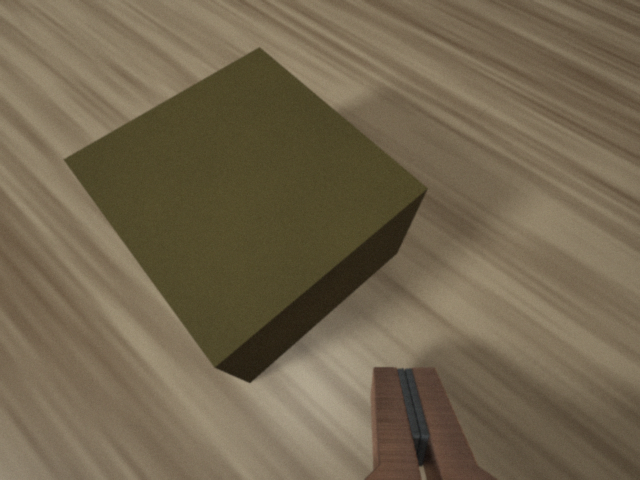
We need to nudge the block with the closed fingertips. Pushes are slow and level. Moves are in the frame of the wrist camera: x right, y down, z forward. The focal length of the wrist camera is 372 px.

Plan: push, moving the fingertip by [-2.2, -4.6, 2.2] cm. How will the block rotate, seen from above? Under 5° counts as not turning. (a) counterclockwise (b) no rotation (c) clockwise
a

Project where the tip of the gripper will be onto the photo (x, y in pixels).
[317, 210]
